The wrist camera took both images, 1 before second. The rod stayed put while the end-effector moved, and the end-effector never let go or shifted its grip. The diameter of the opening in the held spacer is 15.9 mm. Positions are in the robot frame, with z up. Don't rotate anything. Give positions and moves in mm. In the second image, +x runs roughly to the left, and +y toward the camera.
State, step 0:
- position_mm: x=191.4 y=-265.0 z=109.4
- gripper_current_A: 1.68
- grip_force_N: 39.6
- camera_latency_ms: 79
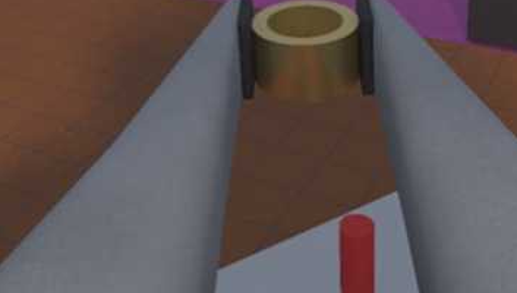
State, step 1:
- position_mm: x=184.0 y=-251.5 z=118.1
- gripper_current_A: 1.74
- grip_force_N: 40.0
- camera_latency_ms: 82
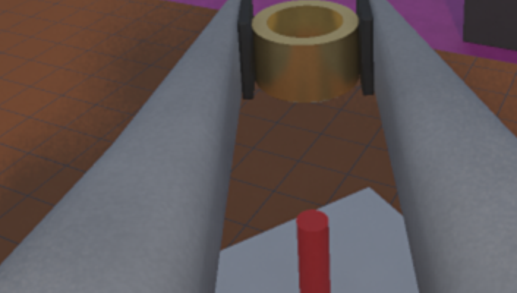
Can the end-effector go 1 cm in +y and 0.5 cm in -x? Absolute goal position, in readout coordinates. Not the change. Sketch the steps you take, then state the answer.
Now at x=184.0 y=-251.5 z=118.1
Move by x=-5.0 y=10.0 z=0.0
x: 184.0 - 5.0 = 179.0
y: -251.5 + 10.0 = -241.5
z: 118.1 + 0.0 = 118.1
Answer: x=179.0 y=-241.5 z=118.1

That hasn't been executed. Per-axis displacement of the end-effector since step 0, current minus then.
x=-7.4 y=13.5 z=8.7

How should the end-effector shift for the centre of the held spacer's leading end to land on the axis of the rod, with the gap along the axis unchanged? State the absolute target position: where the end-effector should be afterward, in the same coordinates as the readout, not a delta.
x=184.4 y=-247.5 z=118.1
